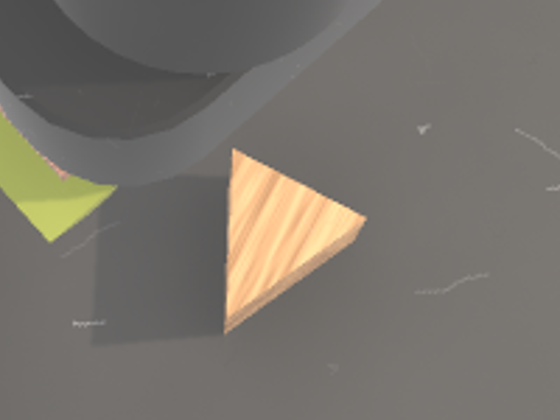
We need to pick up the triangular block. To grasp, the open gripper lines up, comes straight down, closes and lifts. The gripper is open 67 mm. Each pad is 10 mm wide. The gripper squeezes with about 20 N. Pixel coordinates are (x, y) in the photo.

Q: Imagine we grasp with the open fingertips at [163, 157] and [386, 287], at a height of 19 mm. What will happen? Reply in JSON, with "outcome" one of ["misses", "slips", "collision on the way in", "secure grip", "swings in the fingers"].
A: {"outcome": "secure grip"}
